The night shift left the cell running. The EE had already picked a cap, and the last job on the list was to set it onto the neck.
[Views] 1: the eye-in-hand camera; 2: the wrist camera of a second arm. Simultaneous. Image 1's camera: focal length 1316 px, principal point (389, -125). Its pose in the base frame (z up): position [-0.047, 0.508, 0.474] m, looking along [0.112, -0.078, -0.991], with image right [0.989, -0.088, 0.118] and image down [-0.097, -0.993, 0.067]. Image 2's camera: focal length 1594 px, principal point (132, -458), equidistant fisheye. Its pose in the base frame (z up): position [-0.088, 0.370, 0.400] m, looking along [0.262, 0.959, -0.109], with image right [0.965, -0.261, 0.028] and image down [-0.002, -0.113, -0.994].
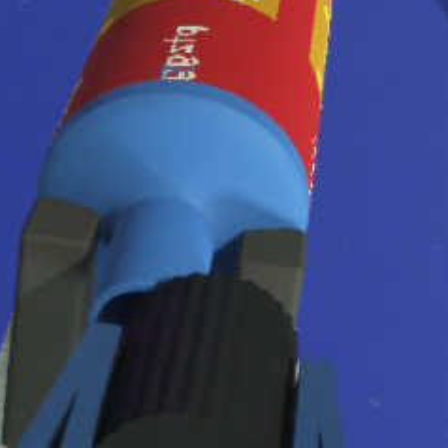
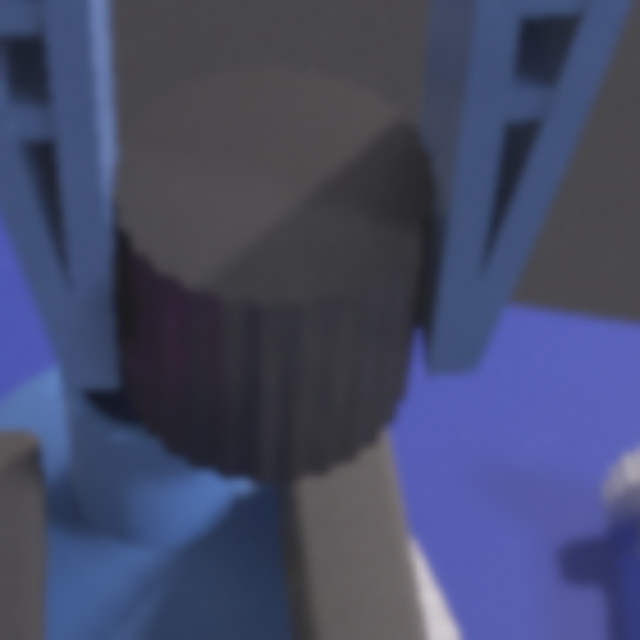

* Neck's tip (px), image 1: (141, 327)
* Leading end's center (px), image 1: (211, 341)
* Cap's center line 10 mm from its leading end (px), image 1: (198, 413)
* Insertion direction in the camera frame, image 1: [0.01, -0.38, 0.93]
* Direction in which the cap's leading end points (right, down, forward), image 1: [0.01, -0.38, 0.93]
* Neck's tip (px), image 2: (149, 368)
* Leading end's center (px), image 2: (266, 366)
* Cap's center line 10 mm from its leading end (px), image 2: (270, 274)
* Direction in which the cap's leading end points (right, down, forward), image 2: [0.04, 0.90, 0.43]
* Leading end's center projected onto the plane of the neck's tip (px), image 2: (266, 368)
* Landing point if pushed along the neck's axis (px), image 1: (211, 340)
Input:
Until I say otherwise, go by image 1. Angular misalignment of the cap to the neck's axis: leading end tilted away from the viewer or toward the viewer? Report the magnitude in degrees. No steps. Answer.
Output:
0°
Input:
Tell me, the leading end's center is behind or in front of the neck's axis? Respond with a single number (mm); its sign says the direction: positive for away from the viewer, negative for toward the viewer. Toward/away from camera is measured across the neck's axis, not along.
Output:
0.0
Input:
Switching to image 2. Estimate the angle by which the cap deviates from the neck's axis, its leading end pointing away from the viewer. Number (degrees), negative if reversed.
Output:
0
